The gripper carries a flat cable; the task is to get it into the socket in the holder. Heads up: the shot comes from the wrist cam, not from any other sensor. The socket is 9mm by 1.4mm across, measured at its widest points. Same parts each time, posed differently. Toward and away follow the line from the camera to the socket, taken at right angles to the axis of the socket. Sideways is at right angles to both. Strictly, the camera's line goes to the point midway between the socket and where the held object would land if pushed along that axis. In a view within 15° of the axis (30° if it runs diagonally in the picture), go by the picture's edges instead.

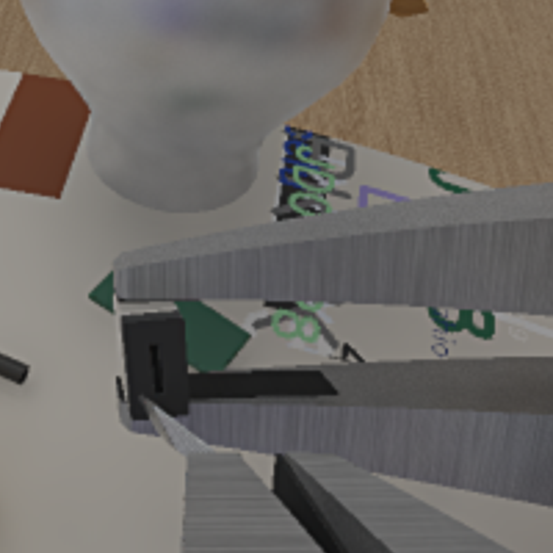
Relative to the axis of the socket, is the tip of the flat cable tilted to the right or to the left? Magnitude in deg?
left, 11°

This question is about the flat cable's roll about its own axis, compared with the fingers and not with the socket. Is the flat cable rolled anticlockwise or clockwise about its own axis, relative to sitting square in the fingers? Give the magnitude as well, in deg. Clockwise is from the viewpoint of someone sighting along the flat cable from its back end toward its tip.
anticlockwise, 30°

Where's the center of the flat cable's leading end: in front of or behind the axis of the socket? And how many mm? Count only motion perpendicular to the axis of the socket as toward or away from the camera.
behind, 7.2 mm

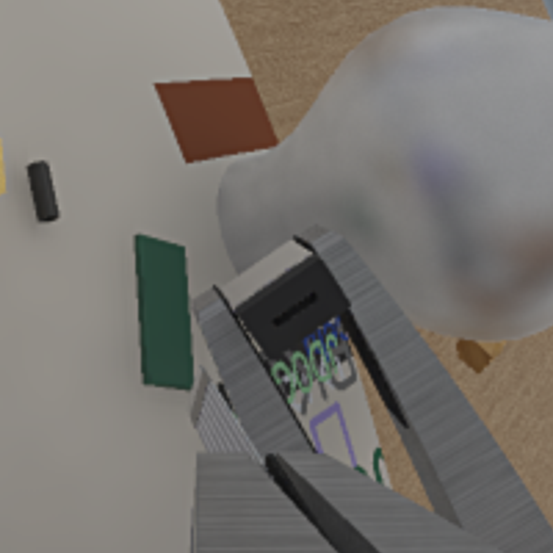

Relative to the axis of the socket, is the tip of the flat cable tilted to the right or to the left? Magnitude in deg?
left, 2°

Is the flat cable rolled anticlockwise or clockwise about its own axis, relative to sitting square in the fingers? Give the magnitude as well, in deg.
clockwise, 12°

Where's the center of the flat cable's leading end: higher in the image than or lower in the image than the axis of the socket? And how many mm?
lower, 14.1 mm

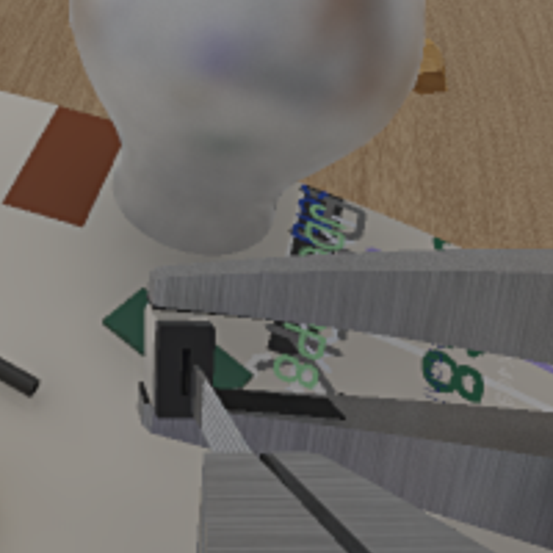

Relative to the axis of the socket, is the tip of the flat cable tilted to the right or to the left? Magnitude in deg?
0°

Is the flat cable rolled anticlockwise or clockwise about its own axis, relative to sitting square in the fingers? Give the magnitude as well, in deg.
0°

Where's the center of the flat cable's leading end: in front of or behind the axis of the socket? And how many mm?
0.0 mm

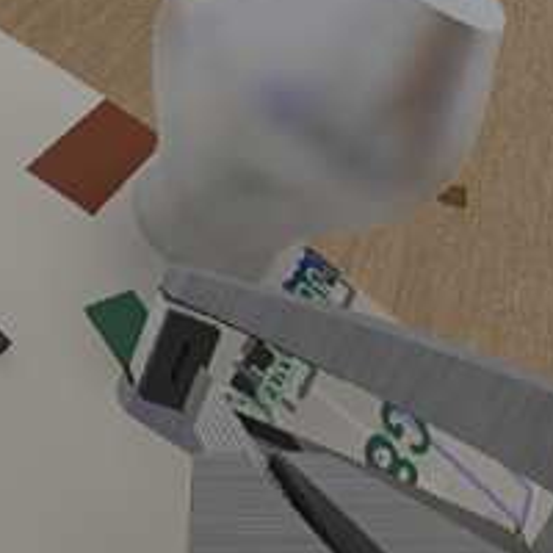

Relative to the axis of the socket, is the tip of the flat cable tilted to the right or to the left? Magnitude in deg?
0°

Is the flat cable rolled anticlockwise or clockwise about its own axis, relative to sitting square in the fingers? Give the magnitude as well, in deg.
clockwise, 19°

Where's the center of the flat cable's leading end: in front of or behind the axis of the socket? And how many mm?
0.0 mm

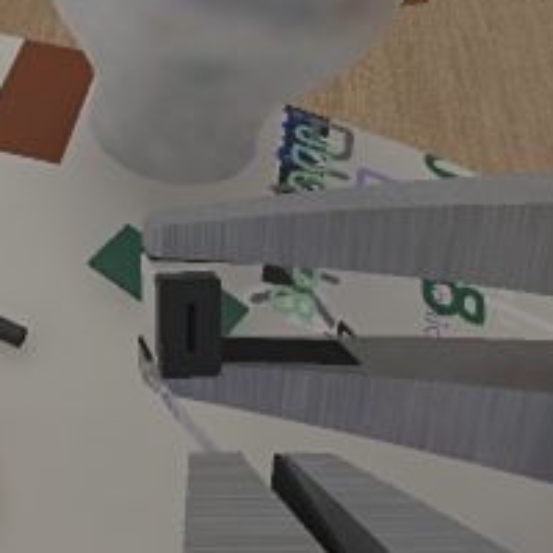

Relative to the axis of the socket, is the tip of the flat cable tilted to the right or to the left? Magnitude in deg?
left, 7°

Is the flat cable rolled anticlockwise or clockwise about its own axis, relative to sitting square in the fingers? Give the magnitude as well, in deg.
anticlockwise, 31°

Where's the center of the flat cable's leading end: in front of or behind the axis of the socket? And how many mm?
behind, 5.1 mm

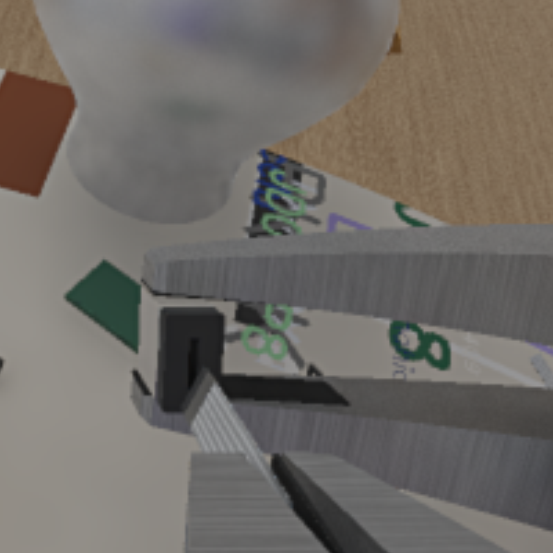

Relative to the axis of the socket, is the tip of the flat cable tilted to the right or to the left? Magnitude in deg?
right, 5°

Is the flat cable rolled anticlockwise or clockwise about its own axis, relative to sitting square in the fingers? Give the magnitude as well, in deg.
clockwise, 26°

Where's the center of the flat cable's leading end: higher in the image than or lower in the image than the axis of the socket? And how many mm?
lower, 3.9 mm

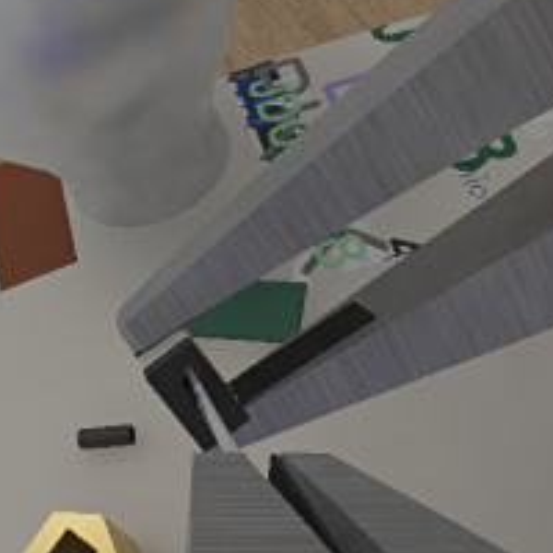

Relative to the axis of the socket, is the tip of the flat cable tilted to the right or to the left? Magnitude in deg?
0°

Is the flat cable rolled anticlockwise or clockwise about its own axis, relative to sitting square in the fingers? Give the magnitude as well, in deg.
anticlockwise, 21°

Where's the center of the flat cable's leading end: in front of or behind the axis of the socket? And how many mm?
in front, 2.0 mm

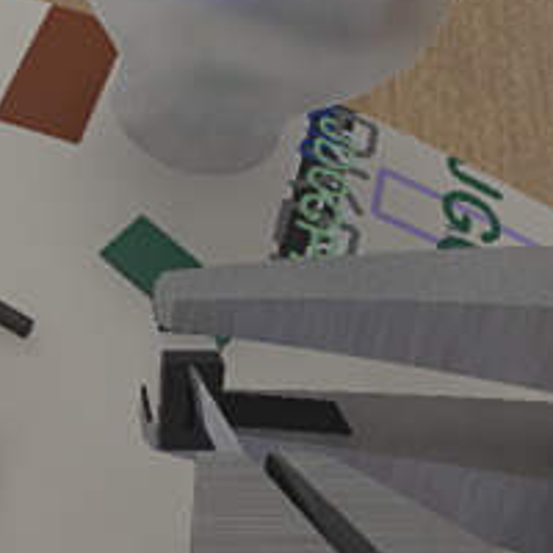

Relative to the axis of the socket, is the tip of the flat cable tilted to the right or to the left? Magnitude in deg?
left, 3°

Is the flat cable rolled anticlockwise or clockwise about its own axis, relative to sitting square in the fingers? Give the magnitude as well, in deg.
anticlockwise, 12°

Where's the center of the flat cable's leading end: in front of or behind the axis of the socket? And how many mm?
in front, 4.3 mm
